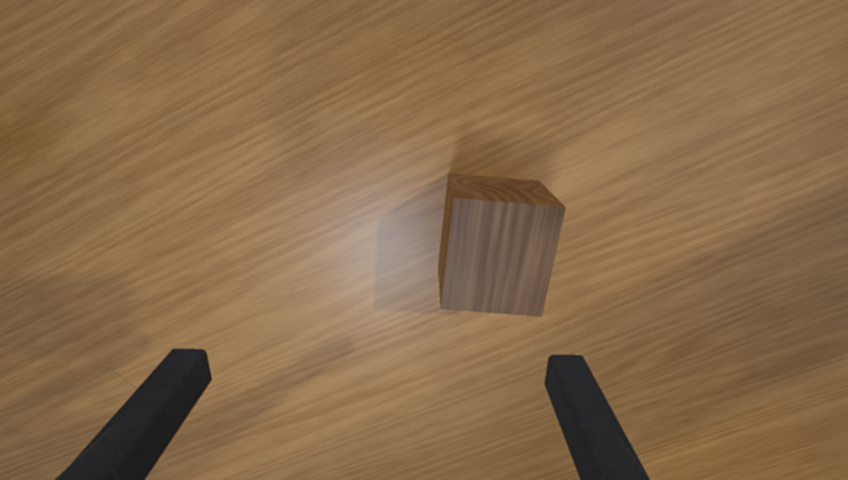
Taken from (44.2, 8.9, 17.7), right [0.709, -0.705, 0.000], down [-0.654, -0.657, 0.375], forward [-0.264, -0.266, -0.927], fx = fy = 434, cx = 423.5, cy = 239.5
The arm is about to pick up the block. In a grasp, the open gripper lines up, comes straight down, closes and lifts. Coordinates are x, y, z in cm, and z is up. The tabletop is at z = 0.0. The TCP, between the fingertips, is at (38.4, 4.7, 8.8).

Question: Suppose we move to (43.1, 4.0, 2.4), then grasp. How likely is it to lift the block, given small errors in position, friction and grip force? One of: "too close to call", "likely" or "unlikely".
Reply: too close to call

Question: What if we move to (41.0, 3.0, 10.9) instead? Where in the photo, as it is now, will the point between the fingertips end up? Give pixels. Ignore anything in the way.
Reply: (520, 411)
